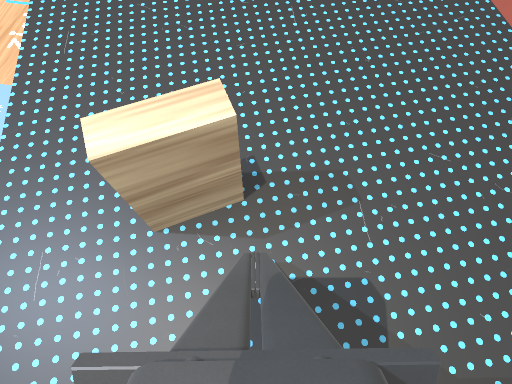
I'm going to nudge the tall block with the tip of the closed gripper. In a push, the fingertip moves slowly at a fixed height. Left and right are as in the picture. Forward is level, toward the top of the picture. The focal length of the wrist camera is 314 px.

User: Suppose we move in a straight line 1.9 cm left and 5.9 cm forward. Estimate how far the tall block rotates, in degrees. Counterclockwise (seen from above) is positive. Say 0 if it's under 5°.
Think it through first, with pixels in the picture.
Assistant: The push goes from (255, 256) to (224, 160).
In the picture, it goes mostly up.
The center of mass is at (181, 168). Projected to the push's height, it's at (190, 190).
The push's line passes right of the center of mass.
Pushing up, right of the center of mass, turns it counterclockwise.
Answer: 38

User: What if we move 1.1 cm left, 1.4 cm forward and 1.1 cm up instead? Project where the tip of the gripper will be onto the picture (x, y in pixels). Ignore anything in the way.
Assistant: (234, 223)

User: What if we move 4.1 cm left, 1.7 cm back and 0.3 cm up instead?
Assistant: (172, 288)
